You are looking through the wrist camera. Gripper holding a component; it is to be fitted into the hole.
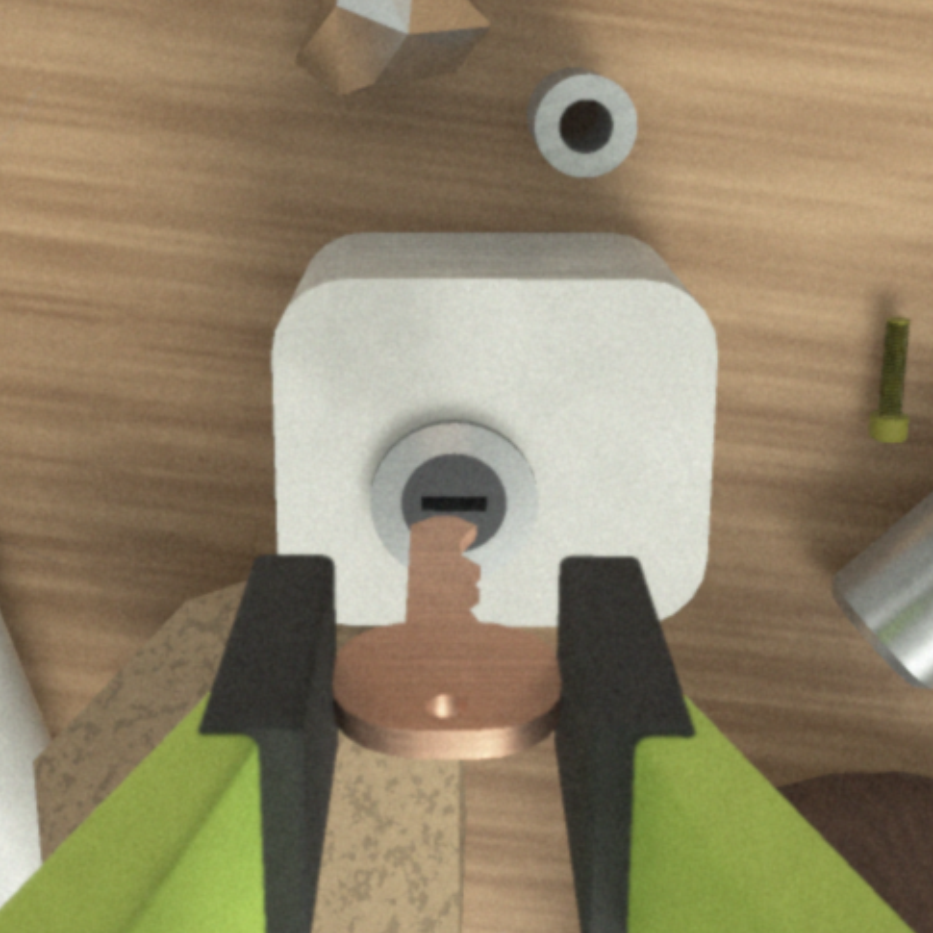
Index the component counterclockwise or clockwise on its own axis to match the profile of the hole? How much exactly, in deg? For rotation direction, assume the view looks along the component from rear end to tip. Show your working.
Across its tip, its midline runs from (435,523) to (455,523)
Matched to the hole, that would run from (435,523) to (455,523)
So it's rolled about 0°
Answer: 0°
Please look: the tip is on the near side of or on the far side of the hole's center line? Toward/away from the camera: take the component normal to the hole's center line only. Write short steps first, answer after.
Tip at (445,523), hole at (454,503)
Gap along the axis ≈ 13.2 mm
Pushed straight in, it lands at (445,487)
Its miss has a component of 16.3 px to the near side
Scale that way ≈ 6.68 px/mm
Offset = 16.3 / 6.68 = 2.4 mm
Answer: near side
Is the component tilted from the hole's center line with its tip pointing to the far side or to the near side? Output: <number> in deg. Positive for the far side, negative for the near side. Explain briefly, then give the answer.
If it were straight, the component would be seen about 22° from end-on
It's seen about 22° from end-on
Its rear end leans 22 - 22 = 0°
Answer: 0
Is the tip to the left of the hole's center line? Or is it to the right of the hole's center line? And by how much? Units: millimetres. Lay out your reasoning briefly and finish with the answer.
Tip at (445,523), hole at (454,503)
Gap along the axis ≈ 13.2 mm
Pushed straight in, it lands at (445,487)
Its miss has a component of 8.3 px left
Scale that way ≈ 7.09 px/mm
Offset = 8.3 / 7.09 = 1.2 mm
Answer: 1.2 mm left
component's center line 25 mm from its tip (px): (446,607)
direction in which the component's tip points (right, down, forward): [0.00, -0.24, 0.97]
